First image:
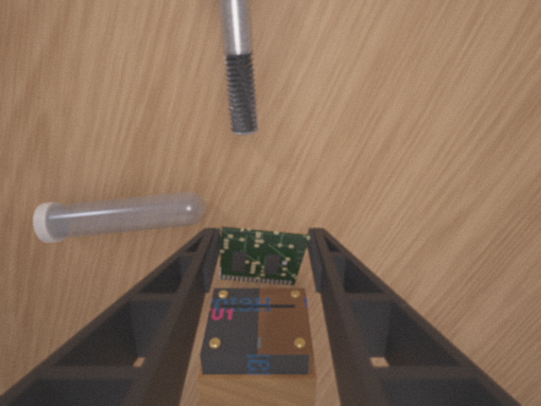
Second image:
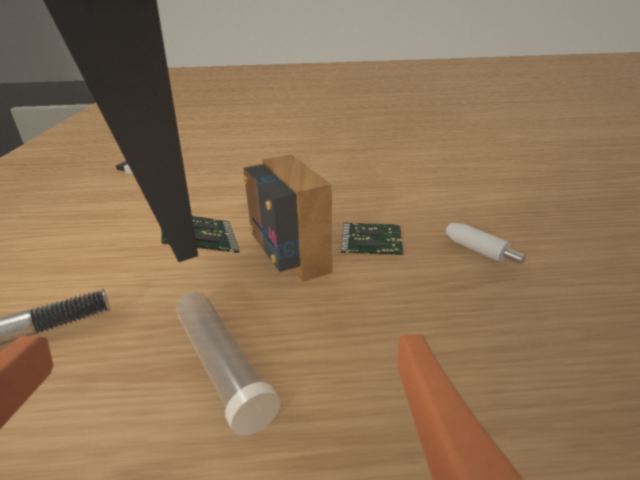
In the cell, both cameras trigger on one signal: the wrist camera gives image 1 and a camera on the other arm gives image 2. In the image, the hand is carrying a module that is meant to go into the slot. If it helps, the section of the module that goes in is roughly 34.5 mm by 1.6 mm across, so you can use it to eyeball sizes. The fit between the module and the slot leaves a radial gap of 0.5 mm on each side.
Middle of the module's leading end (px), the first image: x=257, y=281
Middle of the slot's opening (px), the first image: x=257, y=306
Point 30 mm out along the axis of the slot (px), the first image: x=256, y=254
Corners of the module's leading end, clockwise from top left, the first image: x=219, y=276, x=294, y=282, x=294, y=285, x=219, y=279
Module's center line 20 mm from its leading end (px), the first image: x=261, y=256
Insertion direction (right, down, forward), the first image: [0.00, 0.90, 0.44]
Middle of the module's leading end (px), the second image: x=234, y=236
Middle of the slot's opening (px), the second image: x=262, y=230
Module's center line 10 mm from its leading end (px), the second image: x=215, y=233
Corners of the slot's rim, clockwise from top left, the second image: x=251, y=215, x=273, y=243, x=274, y=247, x=252, y=219
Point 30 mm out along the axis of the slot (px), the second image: x=207, y=244
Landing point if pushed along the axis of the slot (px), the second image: x=262, y=229
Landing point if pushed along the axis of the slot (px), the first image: x=257, y=307

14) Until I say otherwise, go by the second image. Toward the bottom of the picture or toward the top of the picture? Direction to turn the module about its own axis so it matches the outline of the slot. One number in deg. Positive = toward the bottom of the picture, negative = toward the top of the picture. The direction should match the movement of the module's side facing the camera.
0

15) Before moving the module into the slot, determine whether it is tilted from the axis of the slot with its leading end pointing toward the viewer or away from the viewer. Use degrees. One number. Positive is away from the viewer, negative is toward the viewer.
4

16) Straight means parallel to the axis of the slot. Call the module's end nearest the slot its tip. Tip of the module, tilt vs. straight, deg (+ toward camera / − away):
-4°

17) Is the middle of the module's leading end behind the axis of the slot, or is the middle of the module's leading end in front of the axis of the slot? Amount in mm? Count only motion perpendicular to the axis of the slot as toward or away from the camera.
In front, 0.6 mm

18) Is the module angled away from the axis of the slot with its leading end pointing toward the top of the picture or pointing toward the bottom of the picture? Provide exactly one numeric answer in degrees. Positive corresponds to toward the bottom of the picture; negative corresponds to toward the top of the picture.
21
